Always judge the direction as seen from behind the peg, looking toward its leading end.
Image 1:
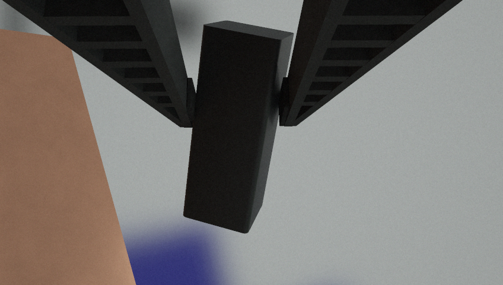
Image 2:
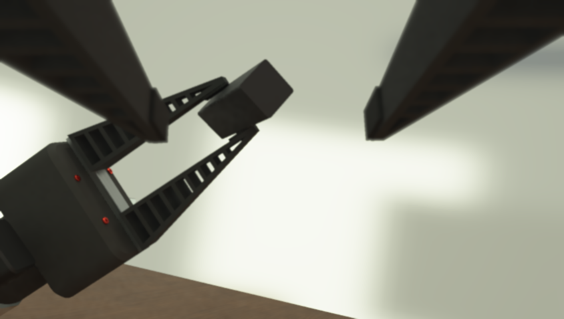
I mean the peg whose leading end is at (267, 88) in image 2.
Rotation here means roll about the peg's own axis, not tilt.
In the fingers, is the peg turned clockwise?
yes
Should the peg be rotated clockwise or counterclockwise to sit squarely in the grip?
counterclockwise
